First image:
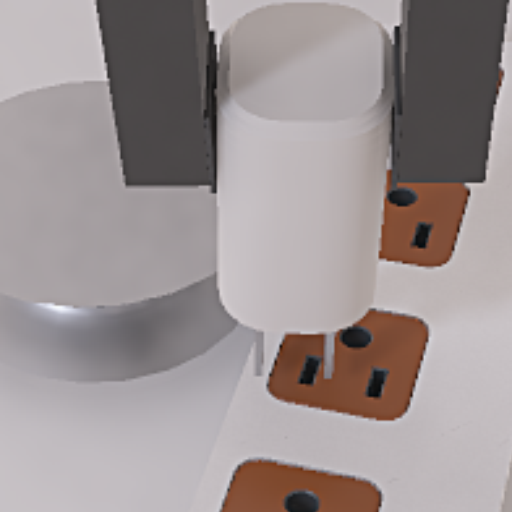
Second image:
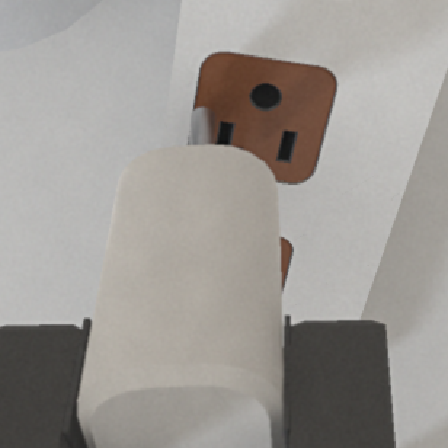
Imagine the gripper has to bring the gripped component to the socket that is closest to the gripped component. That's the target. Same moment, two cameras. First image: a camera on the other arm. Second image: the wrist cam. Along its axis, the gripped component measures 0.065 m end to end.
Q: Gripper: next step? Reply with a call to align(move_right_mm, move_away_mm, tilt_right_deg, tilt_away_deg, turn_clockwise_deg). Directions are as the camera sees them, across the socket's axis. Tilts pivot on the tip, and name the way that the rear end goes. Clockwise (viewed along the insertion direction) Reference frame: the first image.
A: align(10.5, 1.4, 0, 4, 13)
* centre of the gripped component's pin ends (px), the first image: (294, 345)
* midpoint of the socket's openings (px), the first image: (349, 357)
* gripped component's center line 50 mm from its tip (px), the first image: (302, 136)
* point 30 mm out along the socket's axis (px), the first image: (359, 233)
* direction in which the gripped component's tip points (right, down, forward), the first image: [0.04, 0.57, 0.82]
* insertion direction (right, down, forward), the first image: [0.03, 0.63, 0.77]
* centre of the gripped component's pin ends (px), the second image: (206, 139)
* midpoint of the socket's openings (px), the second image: (260, 121)
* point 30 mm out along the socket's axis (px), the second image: (261, 222)
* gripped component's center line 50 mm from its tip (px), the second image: (191, 354)
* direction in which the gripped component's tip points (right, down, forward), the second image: [-0.06, -0.64, 0.77]
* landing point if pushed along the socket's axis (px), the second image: (207, 128)
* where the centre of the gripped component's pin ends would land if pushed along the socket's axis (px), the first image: (293, 359)
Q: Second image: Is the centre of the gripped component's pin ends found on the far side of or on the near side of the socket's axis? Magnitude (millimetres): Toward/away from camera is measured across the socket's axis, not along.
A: far side, 1.9 mm
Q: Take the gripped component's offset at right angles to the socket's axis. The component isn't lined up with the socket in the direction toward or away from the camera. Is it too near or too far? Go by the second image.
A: Too far
